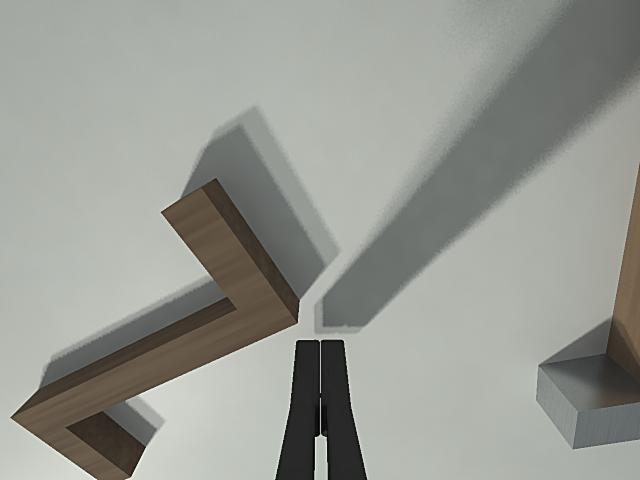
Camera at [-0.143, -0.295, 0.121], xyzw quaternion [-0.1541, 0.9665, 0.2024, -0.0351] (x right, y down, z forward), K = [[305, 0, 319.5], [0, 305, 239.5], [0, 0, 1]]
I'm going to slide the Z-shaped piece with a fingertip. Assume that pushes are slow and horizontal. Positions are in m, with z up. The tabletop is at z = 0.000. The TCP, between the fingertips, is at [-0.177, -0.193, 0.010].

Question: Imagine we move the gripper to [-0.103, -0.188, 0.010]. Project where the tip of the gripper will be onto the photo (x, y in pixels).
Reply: [157, 322]

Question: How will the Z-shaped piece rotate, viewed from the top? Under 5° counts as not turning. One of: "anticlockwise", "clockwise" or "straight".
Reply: anticlockwise

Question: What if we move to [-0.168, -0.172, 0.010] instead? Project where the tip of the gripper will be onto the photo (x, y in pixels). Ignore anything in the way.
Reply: [288, 380]
